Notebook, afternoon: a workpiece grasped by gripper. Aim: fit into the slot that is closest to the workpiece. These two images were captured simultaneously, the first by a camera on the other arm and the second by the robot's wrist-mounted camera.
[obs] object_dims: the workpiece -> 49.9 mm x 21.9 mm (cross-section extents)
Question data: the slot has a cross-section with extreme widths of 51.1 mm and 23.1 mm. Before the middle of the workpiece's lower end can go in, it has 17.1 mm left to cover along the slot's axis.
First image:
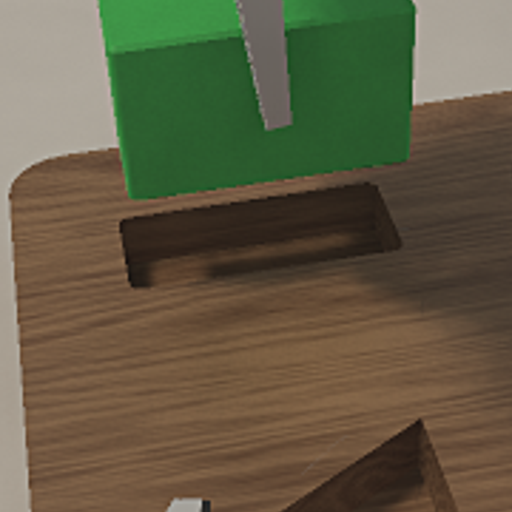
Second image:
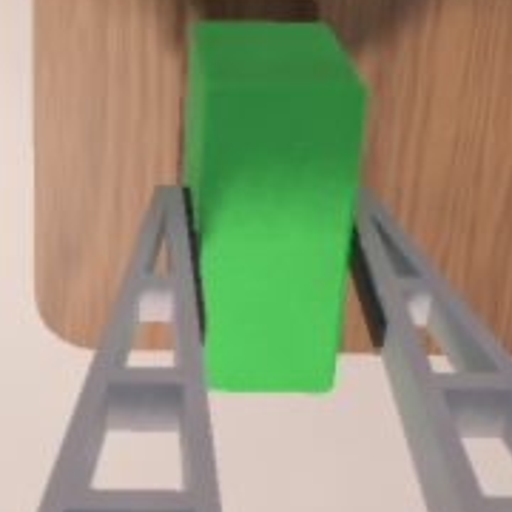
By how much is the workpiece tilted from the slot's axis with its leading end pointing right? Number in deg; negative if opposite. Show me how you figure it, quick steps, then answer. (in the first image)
Leading end at (260, 151)
10 mm back along its center line: (258, 101)
If it were straight, that would be at (258, 101)
The difference has a component of 0.0 px right
At about 5.74 px/mm, that's 0.0 / 5.74 = 0.0 mm
Its tail end leans asin(0.0 / 10) = 0° that way
Answer: 0
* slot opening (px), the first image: (257, 233)
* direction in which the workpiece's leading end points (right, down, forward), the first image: [0.06, 0.70, 0.71]
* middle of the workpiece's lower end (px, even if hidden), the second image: (249, 165)
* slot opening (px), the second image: (242, 134)
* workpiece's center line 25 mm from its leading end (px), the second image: (269, 236)
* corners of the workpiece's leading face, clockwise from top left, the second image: (195, 24), (324, 26), (298, 293), (181, 291)
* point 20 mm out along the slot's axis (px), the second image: (256, 181)
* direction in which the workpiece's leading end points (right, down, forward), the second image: [0.01, -0.39, 0.92]
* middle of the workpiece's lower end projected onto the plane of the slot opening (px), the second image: (238, 126)
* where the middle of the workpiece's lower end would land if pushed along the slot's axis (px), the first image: (264, 229)

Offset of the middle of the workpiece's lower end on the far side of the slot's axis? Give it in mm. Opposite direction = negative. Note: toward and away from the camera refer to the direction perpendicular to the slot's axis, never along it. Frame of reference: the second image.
-1.7

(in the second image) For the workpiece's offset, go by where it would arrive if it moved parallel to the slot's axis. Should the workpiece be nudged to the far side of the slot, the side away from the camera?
Yes
